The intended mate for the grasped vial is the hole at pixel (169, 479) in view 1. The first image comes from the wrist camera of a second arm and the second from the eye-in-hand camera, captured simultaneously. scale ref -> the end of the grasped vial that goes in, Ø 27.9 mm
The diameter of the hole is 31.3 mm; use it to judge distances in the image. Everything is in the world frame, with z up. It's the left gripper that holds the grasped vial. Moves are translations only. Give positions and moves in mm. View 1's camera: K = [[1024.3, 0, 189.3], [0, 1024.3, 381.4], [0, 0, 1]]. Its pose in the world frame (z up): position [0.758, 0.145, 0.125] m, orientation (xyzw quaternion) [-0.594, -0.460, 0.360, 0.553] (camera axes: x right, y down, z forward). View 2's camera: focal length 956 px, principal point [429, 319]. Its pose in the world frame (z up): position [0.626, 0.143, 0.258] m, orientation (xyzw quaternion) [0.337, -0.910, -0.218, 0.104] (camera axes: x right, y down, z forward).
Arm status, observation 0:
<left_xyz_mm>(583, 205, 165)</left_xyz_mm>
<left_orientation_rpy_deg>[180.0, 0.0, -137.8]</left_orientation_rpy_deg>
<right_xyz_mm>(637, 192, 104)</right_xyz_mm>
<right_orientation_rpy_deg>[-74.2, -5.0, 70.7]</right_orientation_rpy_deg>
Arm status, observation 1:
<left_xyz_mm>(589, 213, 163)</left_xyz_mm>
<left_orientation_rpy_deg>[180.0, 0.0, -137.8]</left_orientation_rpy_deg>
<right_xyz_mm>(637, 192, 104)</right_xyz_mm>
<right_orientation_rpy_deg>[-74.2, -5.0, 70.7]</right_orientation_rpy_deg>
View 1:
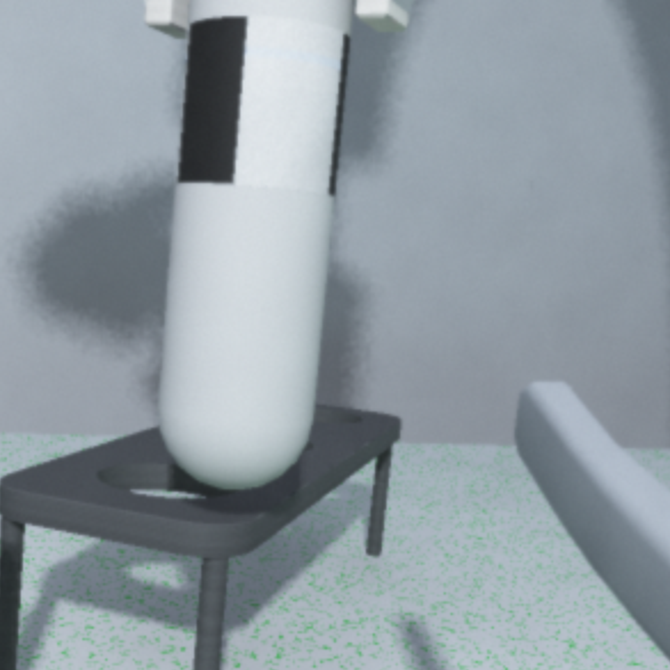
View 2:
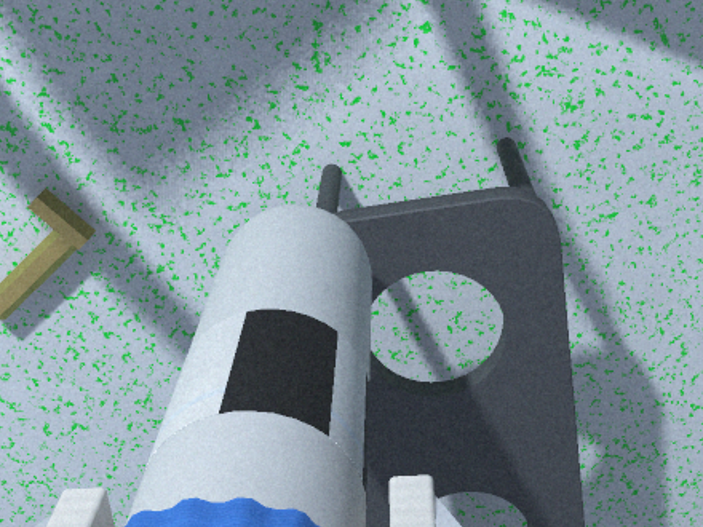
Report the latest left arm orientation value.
[180.0, 0.0, -137.8]
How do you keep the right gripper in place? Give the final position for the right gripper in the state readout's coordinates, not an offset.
(637, 192, 104)
